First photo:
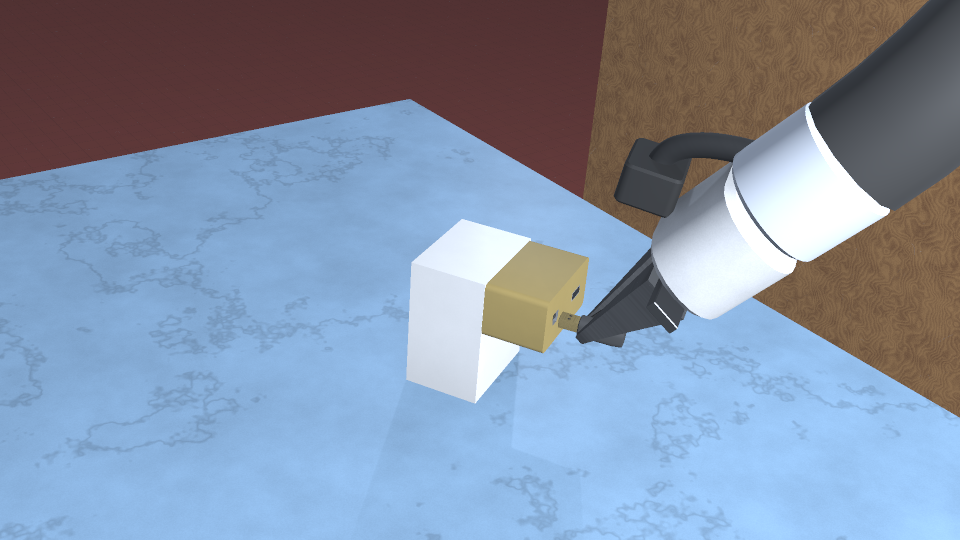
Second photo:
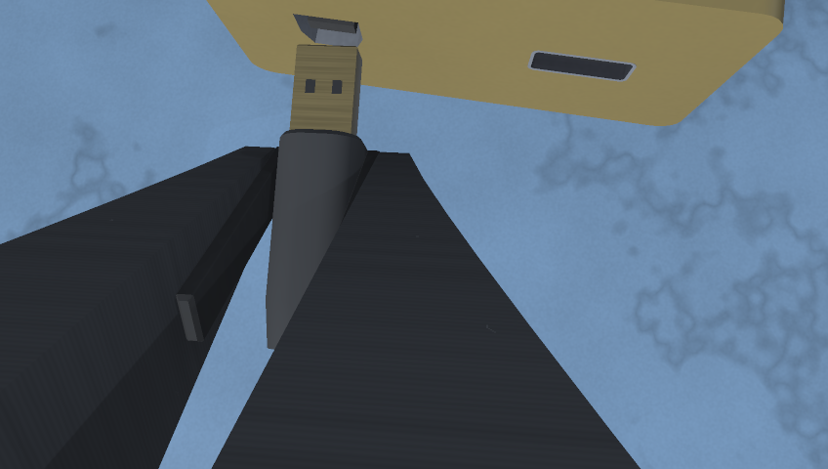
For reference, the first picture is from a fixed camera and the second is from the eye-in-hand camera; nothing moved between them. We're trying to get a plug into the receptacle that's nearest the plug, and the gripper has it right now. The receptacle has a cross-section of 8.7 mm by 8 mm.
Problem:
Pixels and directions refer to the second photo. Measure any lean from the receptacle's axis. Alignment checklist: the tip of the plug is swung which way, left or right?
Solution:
left

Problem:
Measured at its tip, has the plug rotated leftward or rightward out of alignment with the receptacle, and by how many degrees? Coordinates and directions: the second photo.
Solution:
Leftward, 6°

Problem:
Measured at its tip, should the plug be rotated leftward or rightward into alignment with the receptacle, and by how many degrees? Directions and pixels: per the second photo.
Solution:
Rightward, 6°

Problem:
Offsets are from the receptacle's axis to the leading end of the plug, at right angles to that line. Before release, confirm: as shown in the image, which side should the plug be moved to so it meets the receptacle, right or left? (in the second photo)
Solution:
Left
